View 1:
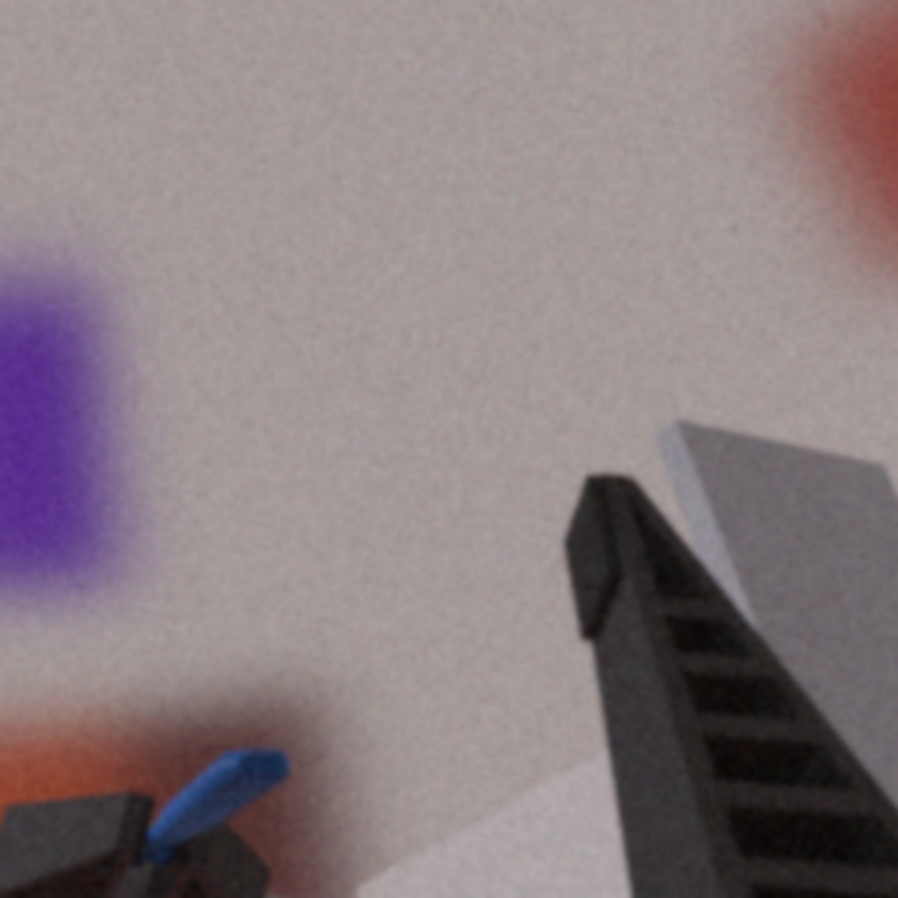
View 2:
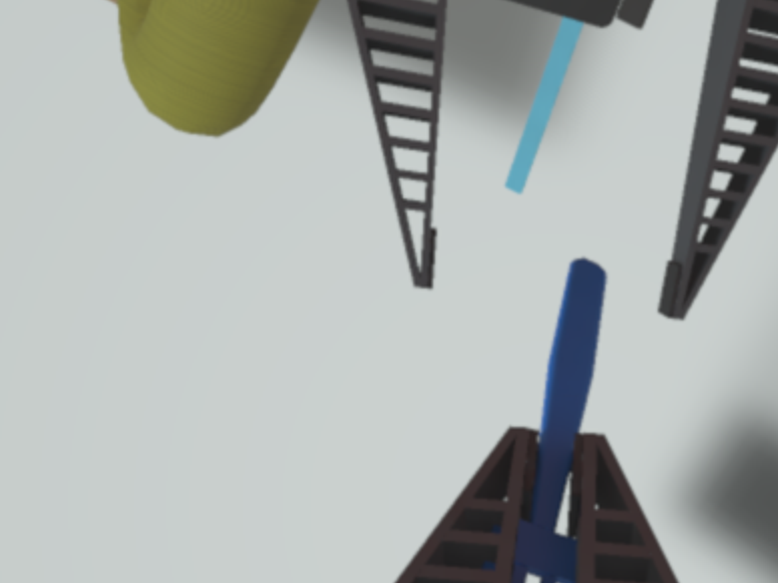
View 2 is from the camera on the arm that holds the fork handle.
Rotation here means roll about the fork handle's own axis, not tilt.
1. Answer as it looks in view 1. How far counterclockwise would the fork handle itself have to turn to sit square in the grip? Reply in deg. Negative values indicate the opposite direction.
-18
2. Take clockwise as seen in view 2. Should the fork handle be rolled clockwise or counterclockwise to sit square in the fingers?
Counterclockwise
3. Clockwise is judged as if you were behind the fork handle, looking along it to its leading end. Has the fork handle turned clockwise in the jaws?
Yes
